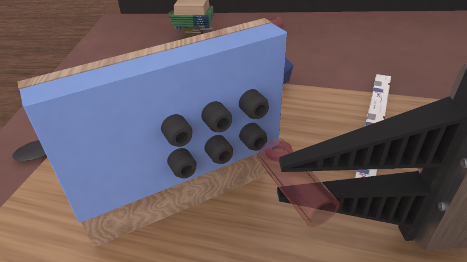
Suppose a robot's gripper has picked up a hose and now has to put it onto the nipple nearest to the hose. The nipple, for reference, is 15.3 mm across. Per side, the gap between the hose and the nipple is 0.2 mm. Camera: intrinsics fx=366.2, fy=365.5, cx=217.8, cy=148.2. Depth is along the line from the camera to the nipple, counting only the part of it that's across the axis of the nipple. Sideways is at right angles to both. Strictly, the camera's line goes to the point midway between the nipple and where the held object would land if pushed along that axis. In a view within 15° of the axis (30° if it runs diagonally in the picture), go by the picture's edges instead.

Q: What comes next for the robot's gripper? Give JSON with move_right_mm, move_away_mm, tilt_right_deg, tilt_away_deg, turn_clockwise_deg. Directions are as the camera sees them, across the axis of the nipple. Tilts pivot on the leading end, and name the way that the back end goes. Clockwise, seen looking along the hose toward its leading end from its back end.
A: {"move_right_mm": -1.9, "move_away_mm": 0.5, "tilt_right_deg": 4, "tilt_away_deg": -1, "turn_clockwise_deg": 0}
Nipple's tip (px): (259, 142)
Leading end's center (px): (271, 151)
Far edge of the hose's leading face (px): (278, 157)
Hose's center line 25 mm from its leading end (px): (293, 178)
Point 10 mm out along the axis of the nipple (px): (268, 151)
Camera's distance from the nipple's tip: 23.6 cm
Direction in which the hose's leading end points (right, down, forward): [-0.41, -0.61, 0.67]
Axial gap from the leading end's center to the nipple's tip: 11.8 mm
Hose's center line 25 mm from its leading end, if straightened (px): (295, 175)
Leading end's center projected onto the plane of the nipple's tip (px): (261, 140)
